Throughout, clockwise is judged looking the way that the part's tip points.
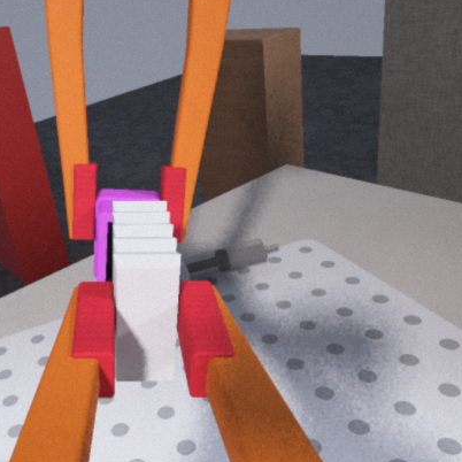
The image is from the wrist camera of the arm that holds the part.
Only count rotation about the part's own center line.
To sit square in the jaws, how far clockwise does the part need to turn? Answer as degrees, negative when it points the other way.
0
